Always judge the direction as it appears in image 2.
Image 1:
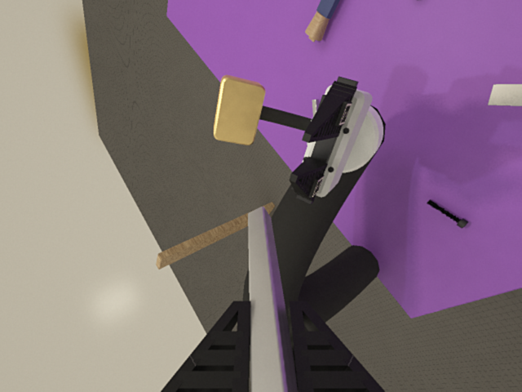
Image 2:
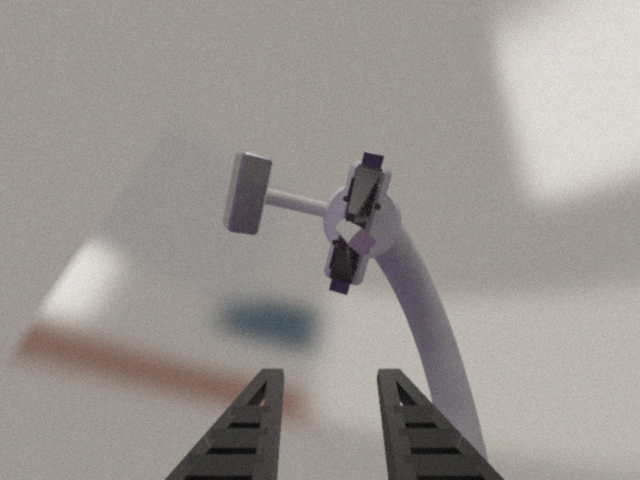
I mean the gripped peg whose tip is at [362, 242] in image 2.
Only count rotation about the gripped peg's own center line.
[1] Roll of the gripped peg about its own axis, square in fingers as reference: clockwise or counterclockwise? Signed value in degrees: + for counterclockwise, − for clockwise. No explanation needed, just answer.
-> -28

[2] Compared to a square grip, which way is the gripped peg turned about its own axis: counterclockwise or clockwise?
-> Clockwise
